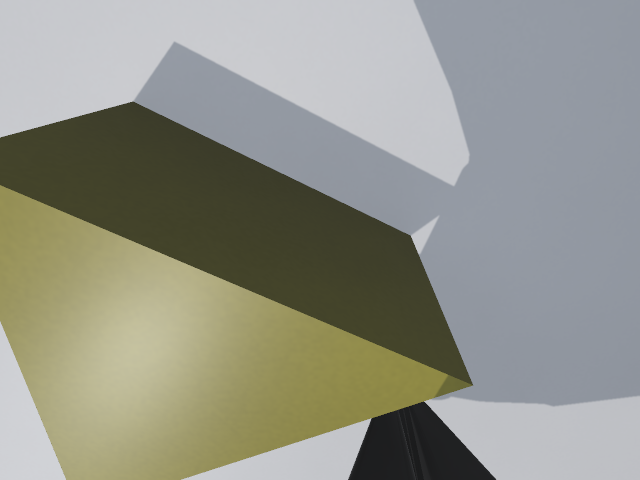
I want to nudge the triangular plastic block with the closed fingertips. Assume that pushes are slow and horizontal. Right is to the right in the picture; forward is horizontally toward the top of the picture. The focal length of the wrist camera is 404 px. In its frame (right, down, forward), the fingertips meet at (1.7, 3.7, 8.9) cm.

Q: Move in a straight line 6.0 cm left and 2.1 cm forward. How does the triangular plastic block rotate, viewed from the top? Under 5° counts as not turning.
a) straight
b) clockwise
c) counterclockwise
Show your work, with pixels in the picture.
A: The push goes from (399, 410) to (105, 326).
In the picture, it goes mostly left.
The center of mass is at (215, 286). Projected to the push's height, it's at (232, 252).
The push's line passes below the center of mass.
Pushing left, below the center of mass, turns it clockwise.
Answer: b
